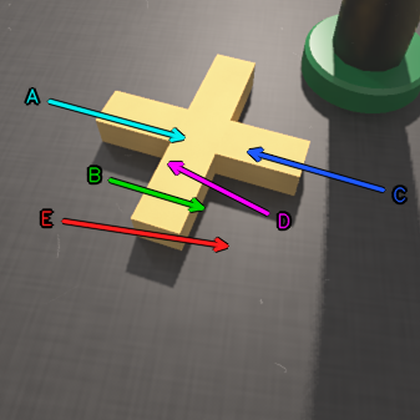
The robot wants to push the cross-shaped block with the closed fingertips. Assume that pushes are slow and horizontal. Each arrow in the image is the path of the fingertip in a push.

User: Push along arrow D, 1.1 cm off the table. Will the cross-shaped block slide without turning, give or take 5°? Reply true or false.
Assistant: false
